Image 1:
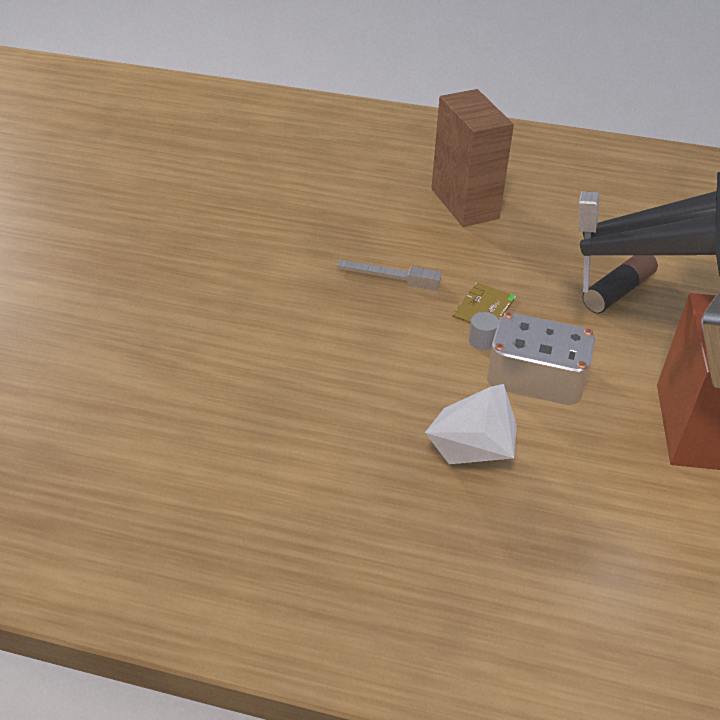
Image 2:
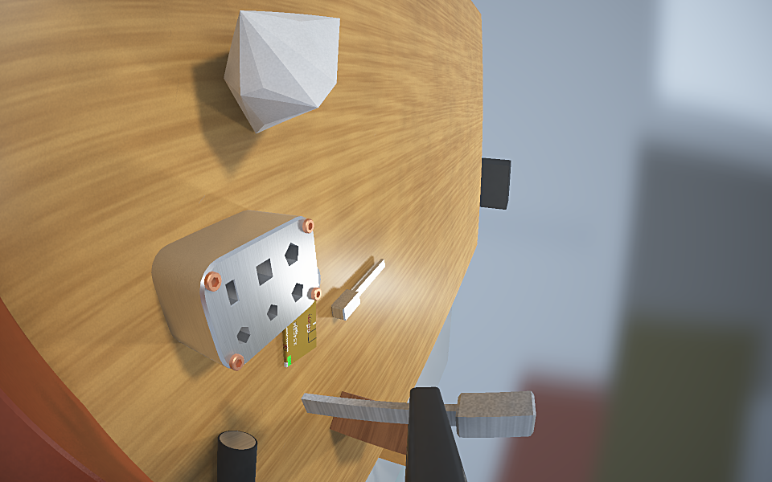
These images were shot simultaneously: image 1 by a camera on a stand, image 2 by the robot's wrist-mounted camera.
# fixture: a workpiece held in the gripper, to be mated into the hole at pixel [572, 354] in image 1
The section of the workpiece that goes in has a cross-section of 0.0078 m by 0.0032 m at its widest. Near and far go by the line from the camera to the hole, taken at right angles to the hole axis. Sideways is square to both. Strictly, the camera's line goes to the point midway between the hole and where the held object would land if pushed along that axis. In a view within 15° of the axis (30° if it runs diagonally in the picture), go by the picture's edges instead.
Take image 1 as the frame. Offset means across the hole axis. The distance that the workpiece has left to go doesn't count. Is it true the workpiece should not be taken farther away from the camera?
Yes

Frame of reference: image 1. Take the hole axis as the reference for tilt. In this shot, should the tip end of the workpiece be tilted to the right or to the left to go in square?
It should be tilted to the left.

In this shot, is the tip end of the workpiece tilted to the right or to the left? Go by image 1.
It's tilted to the right.

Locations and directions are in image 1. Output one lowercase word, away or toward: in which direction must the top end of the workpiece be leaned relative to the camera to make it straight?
away
